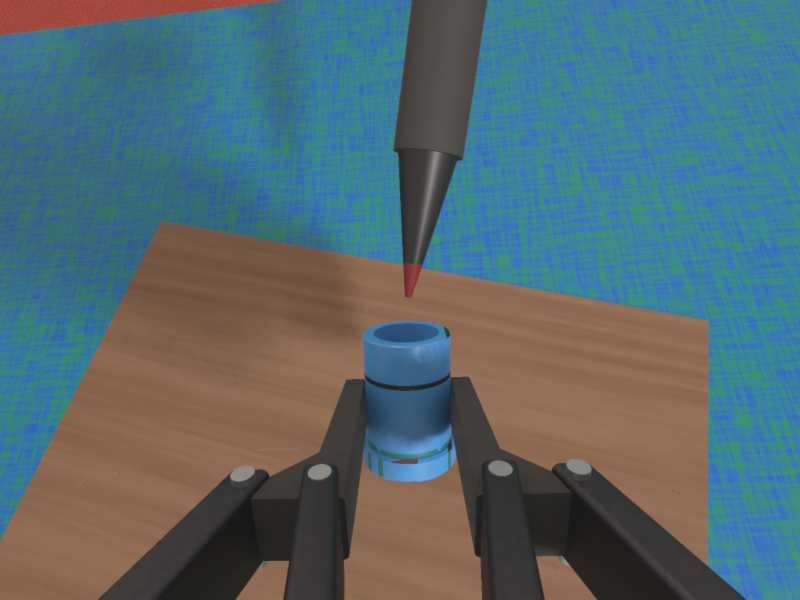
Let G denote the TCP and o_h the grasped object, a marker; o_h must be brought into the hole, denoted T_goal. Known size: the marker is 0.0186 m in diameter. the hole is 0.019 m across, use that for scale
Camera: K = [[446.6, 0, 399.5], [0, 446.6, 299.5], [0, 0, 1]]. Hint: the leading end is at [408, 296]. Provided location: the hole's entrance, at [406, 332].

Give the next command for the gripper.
Swing the marker's tail end 9.1° to the left and 2.1° nearer to the camera, pivoting on its leading end. Shift the marker 1 mm to the left and 2 mm further from the camera. Then push it straight in.
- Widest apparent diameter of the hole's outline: 65 px
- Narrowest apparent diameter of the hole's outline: 19 px
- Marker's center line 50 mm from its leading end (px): [434, 108]
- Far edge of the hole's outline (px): [406, 323]
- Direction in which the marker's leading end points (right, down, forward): [-0.13, 0.97, 0.19]
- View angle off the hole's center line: 73.0°
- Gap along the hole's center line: 11 mm
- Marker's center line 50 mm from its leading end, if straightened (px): [403, 105]
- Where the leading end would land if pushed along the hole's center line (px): [409, 334]
